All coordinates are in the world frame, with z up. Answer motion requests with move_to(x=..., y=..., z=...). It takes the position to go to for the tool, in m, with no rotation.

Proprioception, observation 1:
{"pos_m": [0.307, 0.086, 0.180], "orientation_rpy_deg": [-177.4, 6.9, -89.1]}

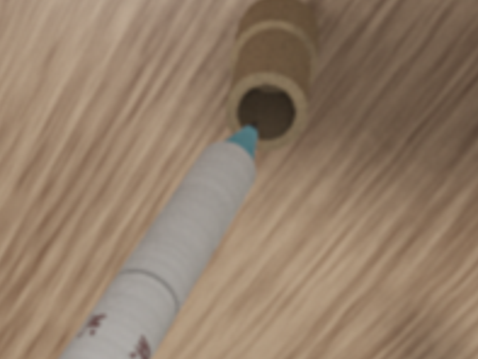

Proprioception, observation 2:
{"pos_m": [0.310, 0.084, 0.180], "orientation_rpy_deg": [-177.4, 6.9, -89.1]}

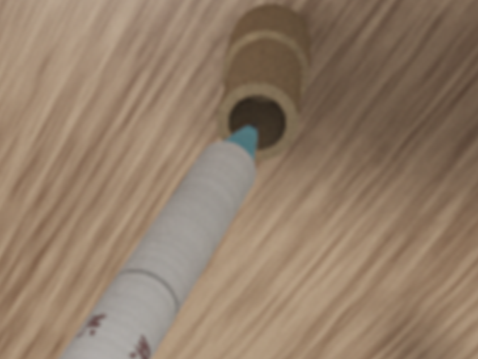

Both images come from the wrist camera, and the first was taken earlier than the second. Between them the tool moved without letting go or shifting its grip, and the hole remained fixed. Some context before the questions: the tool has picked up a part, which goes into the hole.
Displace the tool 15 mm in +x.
move_to(x=0.325, y=0.084, z=0.180)
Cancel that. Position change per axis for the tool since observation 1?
[0.003, -0.002, 0.000]
